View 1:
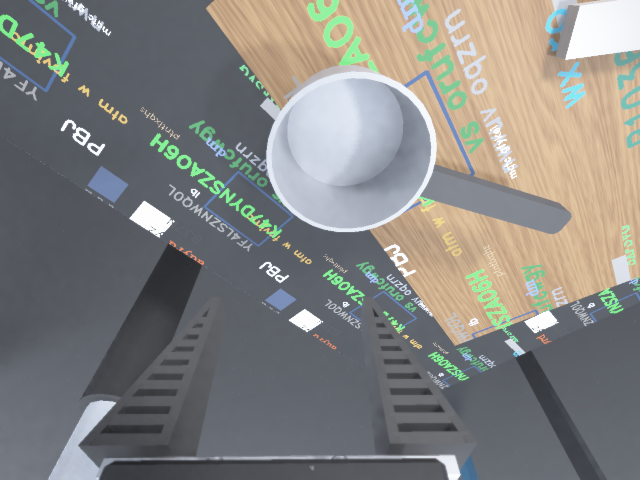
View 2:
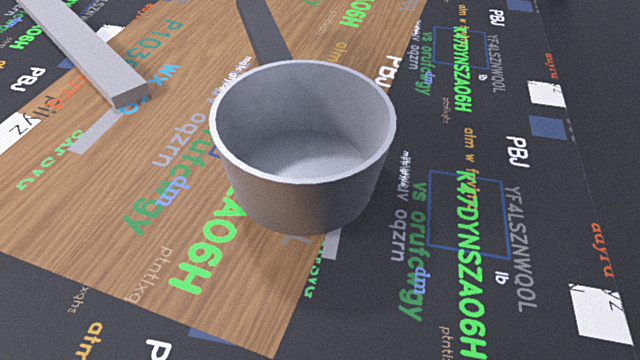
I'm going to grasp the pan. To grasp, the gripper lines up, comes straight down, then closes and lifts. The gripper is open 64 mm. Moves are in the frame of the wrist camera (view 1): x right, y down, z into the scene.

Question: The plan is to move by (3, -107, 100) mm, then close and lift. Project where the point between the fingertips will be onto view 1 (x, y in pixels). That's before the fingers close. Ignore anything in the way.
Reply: (307, 139)

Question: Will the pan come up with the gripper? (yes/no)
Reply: yes

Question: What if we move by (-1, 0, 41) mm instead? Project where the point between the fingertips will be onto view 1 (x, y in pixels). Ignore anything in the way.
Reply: (296, 294)

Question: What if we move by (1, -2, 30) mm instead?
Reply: (299, 294)

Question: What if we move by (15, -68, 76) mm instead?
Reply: (322, 188)

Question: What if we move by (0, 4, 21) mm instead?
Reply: (296, 308)
